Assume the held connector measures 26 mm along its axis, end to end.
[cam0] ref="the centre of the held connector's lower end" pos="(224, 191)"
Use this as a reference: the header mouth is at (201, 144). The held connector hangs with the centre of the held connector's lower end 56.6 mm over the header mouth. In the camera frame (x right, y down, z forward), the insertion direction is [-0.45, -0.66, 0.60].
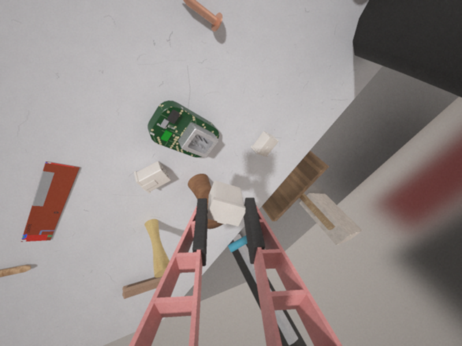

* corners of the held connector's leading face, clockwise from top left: (214, 179), (241, 187), (234, 203), (208, 195)
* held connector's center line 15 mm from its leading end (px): (225, 203)
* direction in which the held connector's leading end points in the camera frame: [-0.07, -0.44, 0.90]
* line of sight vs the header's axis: 41 degrees
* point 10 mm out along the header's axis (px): (205, 150)
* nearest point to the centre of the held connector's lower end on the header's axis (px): (228, 188)
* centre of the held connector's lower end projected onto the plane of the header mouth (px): (198, 148)
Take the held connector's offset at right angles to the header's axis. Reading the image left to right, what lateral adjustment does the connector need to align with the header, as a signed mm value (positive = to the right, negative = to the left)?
+3.8 mm
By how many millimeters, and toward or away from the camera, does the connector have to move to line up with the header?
2.0 mm toward the camera.
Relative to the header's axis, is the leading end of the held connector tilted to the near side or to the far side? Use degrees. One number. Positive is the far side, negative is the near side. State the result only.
28
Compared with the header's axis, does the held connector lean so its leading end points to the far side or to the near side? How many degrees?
28 degrees to the far side
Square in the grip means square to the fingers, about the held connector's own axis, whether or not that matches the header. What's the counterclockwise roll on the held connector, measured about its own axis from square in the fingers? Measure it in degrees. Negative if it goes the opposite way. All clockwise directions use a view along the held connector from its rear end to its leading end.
-19
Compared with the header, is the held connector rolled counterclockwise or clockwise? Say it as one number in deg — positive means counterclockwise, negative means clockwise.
17
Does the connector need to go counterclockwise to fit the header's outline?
No
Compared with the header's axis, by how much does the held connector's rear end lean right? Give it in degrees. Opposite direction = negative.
-13
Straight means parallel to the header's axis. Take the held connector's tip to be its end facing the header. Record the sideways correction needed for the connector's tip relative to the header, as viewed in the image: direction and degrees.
Left, 13°
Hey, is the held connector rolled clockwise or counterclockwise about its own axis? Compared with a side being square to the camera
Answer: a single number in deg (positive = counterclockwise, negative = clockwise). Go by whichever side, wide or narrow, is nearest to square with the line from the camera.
-24
